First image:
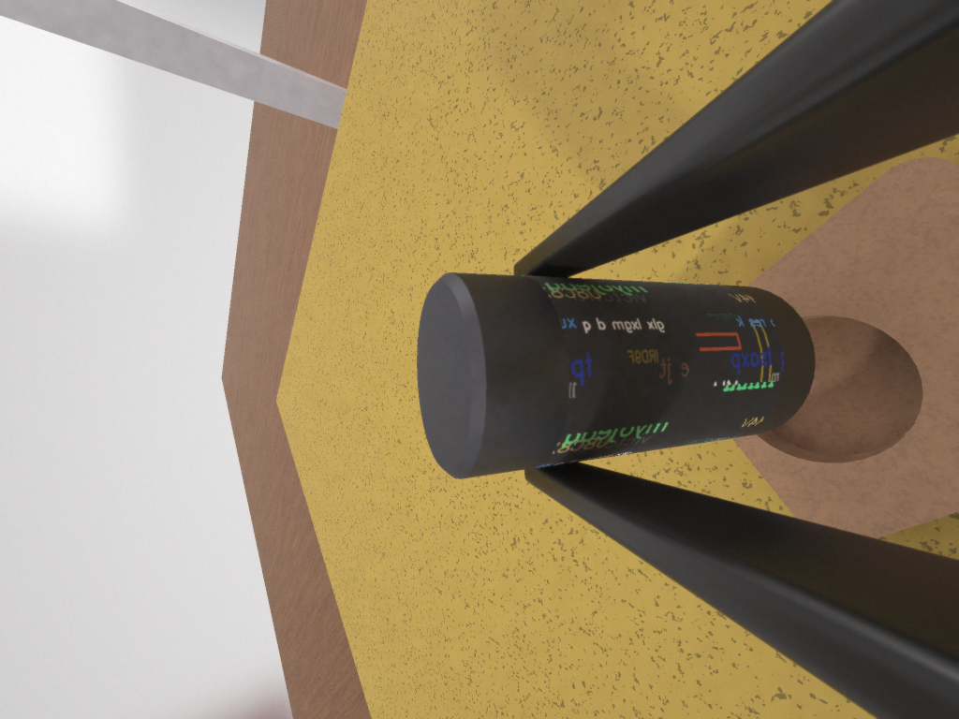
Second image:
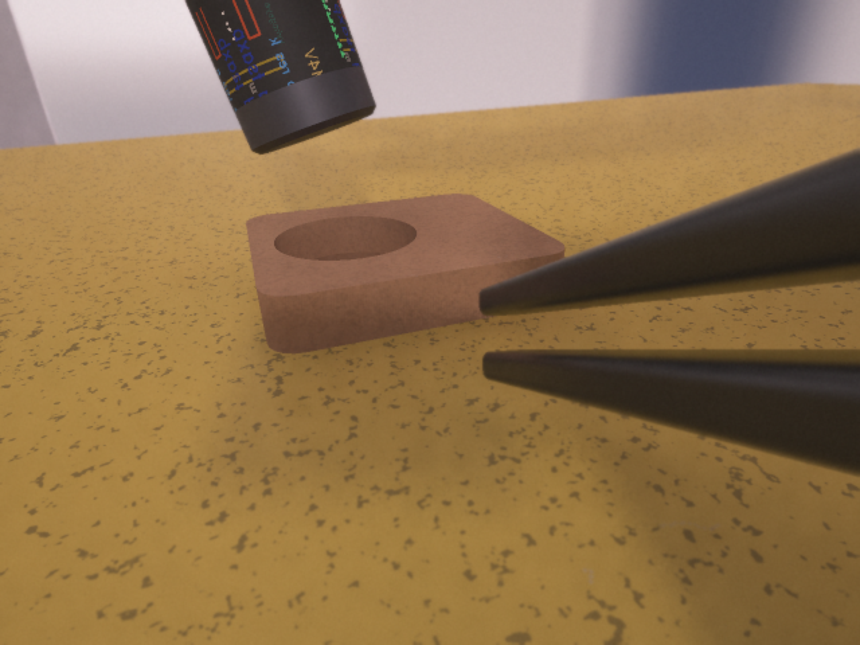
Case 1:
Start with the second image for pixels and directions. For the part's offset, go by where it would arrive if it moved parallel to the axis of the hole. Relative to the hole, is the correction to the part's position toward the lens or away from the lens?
Toward the lens
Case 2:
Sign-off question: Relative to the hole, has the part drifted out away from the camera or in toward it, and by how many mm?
Out away from the camera, 15.7 mm
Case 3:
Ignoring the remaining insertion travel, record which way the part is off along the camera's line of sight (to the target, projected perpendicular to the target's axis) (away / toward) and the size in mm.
Away, 15.7 mm
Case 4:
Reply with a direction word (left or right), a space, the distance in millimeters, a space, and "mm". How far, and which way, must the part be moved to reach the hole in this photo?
right 6.3 mm
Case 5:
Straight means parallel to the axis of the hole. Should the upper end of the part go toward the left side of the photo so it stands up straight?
No
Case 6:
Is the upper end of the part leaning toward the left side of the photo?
Yes
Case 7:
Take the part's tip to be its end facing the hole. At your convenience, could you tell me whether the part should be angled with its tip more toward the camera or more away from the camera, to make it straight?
Away
